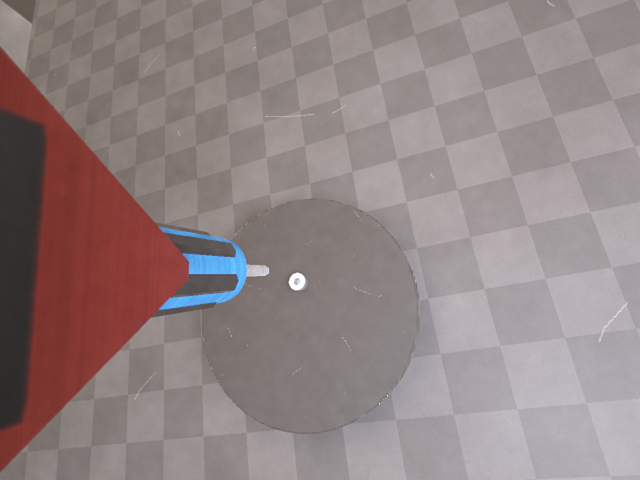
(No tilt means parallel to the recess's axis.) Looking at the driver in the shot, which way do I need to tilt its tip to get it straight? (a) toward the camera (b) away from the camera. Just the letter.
a

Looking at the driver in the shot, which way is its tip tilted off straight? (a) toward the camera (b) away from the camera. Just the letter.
b

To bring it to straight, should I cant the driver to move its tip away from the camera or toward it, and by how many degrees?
Tip toward the camera, 7°

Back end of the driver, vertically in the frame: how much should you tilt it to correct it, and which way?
8°, up

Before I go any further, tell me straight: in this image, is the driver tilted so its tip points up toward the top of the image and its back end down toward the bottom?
Yes

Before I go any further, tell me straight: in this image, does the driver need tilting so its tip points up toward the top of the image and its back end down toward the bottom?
No

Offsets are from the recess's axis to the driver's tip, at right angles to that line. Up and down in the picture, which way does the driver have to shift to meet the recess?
Up

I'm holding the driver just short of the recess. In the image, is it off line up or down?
down

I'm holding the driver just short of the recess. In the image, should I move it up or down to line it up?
up
